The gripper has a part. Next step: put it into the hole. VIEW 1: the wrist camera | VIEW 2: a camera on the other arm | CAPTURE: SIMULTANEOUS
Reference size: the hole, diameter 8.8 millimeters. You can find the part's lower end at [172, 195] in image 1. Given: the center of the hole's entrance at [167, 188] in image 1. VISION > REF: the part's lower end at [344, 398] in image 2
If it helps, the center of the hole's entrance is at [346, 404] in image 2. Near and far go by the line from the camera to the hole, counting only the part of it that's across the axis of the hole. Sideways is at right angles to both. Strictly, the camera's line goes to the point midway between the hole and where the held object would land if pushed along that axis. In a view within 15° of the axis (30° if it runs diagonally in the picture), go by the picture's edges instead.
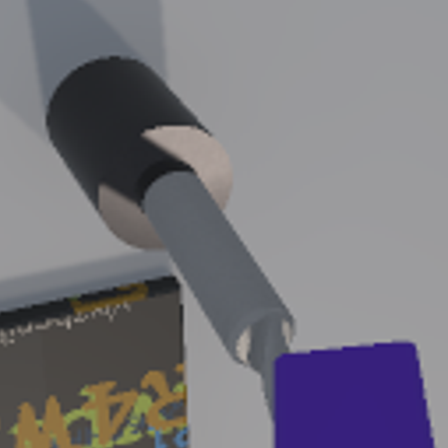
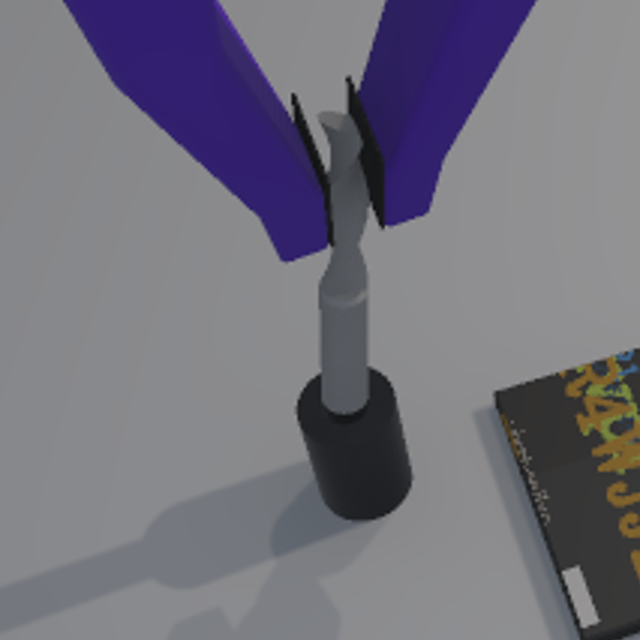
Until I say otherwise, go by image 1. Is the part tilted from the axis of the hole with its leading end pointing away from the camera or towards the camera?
Towards
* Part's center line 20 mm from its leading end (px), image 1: [226, 280]
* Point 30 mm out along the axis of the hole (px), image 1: [246, 291]
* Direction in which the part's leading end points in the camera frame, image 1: [-0.49, -0.48, 0.73]
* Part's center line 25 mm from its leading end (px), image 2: [343, 312]
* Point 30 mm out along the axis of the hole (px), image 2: [321, 309]
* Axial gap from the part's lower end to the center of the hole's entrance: 2.1 mm
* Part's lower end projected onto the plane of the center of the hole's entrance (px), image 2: [346, 404]
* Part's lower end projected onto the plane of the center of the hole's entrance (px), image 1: [167, 188]
